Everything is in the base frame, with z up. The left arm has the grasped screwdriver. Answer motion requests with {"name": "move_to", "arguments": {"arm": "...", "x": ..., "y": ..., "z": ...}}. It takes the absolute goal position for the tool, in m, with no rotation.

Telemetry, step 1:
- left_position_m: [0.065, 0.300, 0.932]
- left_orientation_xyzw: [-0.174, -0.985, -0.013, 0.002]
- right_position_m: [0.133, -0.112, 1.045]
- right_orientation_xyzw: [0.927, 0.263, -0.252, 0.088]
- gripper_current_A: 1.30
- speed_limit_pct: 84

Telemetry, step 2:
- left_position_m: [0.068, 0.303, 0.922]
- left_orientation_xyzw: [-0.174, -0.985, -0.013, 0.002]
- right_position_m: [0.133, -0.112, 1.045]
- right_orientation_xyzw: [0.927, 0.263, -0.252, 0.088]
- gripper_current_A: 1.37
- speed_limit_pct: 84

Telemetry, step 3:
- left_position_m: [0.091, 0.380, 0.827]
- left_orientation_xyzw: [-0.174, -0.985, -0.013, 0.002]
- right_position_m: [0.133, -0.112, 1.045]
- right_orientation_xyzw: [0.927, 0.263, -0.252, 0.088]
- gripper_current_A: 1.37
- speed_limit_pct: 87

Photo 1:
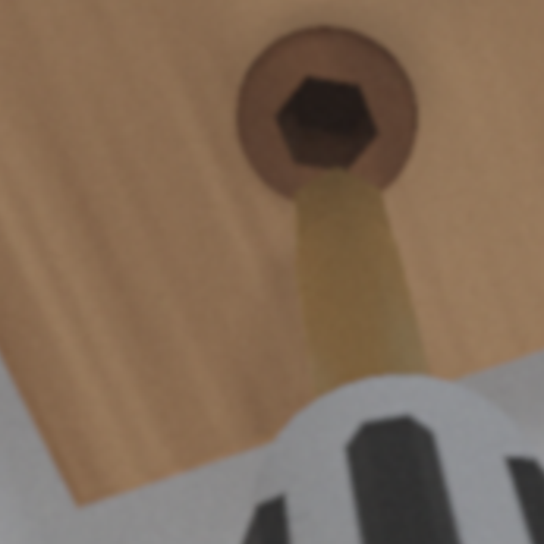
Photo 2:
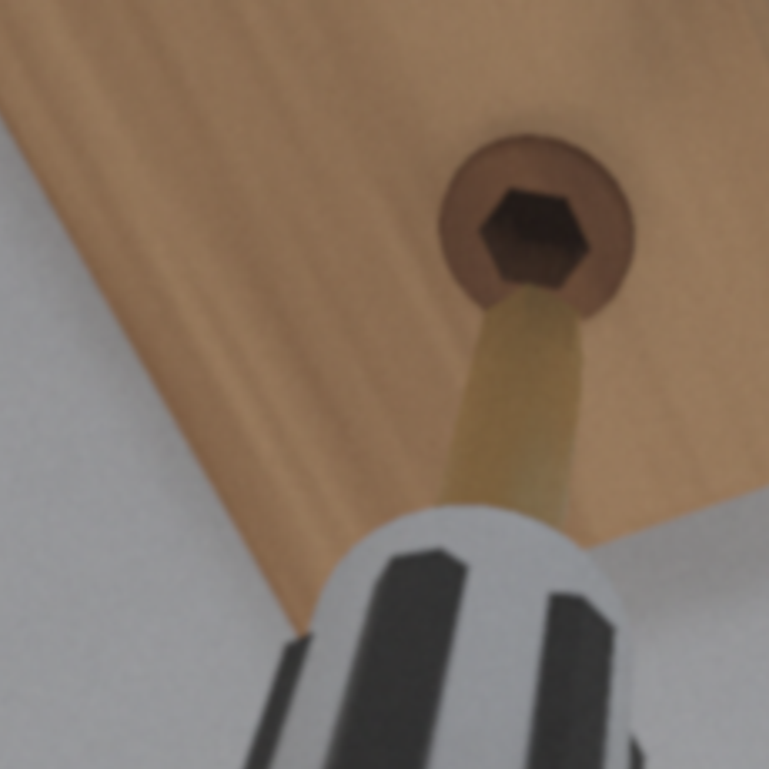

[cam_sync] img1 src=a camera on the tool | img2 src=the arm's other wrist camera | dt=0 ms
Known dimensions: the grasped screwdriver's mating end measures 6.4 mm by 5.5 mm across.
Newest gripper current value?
1.37 A
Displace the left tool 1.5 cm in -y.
{"name": "move_to", "arguments": {"arm": "left", "x": 0.091, "y": 0.365, "z": 0.827}}
